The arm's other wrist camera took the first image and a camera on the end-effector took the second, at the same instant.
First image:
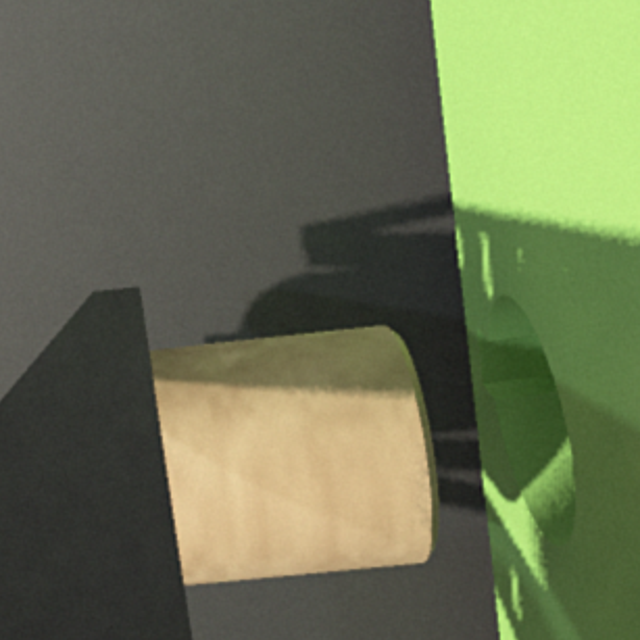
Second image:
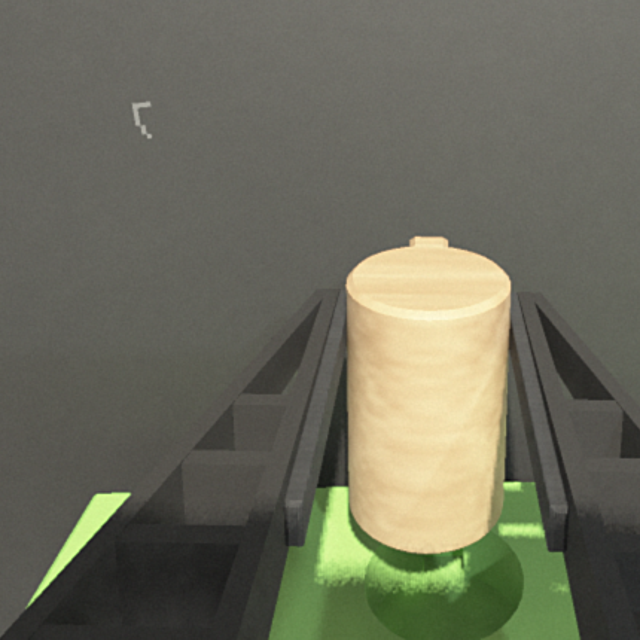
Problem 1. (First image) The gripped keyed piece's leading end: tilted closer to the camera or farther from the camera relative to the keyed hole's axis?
farther

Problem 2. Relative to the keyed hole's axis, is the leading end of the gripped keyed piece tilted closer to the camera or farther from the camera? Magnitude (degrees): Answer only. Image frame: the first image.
2 degrees farther

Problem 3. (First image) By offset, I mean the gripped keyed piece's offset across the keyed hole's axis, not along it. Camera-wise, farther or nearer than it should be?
Farther

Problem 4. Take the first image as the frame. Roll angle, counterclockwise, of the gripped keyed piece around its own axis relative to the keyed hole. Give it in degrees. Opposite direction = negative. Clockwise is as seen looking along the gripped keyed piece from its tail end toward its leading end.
-1
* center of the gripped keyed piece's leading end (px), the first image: (409, 440)
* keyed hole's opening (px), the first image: (527, 416)
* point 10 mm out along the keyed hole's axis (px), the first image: (409, 433)
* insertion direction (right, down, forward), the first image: [0.99, -0.15, -0.06]
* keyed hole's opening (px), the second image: (443, 576)
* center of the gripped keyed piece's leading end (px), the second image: (426, 498)
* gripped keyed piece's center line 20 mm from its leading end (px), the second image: (427, 360)
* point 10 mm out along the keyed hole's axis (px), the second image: (441, 509)
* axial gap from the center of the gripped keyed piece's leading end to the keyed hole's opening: 9.6 mm
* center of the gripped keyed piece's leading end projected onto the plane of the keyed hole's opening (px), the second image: (428, 562)
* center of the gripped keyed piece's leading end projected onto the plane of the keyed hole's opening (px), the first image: (519, 425)

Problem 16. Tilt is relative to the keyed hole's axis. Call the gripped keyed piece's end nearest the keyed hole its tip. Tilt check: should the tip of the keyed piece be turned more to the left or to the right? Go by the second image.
right

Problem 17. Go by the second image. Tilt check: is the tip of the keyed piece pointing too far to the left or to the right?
left

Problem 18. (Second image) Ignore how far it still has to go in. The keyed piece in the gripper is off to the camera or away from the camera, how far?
Away from the camera, 2.6 mm.

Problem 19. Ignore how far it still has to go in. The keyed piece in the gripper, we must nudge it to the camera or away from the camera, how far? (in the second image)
To the camera, 2.6 mm.
